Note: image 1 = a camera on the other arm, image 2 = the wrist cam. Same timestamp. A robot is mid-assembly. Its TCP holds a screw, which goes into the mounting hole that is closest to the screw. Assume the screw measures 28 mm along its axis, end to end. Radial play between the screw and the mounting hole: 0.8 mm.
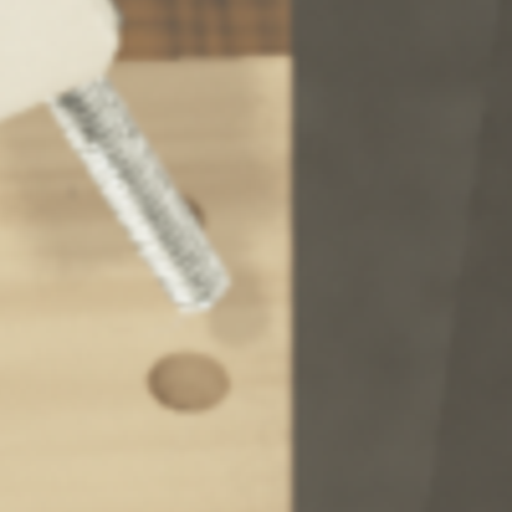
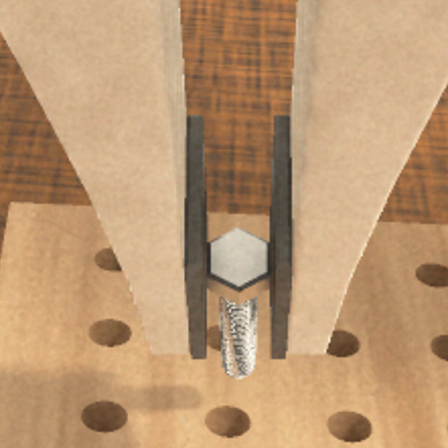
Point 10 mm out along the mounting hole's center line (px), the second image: (234, 358)
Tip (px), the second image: (238, 363)
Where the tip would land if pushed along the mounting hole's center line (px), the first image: (191, 387)
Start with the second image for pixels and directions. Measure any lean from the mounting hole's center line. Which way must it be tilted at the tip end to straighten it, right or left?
left
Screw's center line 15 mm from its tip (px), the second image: (238, 312)
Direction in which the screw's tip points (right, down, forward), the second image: [0.00, 0.39, 0.92]
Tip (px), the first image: (201, 290)
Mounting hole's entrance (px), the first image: (188, 381)
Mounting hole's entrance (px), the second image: (227, 421)
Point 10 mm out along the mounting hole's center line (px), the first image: (198, 274)
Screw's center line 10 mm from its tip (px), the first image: (135, 184)
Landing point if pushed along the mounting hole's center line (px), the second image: (232, 420)
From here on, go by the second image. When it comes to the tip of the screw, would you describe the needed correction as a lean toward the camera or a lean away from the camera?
Toward
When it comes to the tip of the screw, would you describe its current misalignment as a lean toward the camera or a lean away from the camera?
Away
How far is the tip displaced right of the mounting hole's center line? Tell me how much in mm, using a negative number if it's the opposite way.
0.5
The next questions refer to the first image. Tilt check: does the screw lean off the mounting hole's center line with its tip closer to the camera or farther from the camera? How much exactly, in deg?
0°
